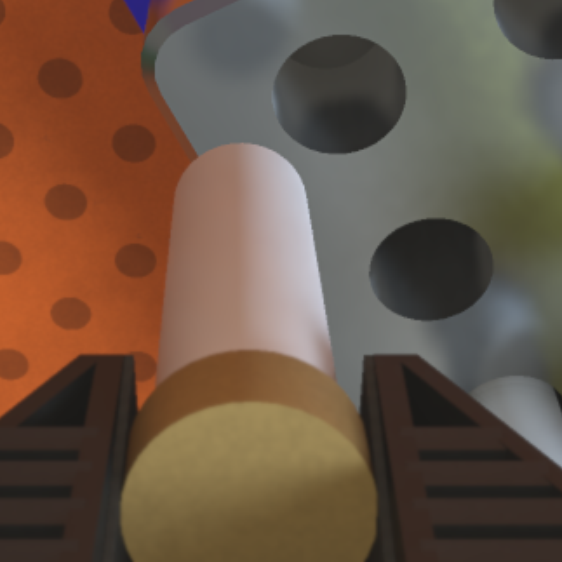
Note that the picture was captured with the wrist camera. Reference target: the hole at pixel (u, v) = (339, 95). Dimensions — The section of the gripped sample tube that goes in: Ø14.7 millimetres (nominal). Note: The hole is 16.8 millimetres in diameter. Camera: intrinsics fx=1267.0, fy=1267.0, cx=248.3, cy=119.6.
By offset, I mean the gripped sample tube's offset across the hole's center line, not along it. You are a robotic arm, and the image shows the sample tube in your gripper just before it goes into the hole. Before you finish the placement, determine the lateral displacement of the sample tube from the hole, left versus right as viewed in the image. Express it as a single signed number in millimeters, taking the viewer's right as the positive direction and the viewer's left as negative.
-13 mm
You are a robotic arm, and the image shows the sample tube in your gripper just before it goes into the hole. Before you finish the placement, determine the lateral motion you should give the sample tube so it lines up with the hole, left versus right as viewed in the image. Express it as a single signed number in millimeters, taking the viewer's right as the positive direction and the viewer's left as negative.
+13 mm
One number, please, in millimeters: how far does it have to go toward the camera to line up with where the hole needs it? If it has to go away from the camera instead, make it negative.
+1 mm
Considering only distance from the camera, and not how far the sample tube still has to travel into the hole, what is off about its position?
It is too far from the camera
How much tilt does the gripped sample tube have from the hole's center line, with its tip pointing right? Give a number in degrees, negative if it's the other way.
-1
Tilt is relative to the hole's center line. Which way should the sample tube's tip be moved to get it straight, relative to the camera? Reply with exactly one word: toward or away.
toward
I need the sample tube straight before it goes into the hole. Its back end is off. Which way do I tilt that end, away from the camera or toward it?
Away from the camera.
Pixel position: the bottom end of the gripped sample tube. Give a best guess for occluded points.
(240, 202)
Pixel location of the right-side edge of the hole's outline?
(406, 90)
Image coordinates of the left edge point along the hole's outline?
(272, 101)
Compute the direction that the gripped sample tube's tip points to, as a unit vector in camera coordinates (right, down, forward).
[-0.02, -0.31, 0.95]
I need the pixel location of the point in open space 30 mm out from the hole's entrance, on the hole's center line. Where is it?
(359, 226)
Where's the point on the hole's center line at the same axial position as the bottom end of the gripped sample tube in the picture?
(353, 184)
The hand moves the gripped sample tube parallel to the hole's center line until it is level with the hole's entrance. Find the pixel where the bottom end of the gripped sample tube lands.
(239, 112)
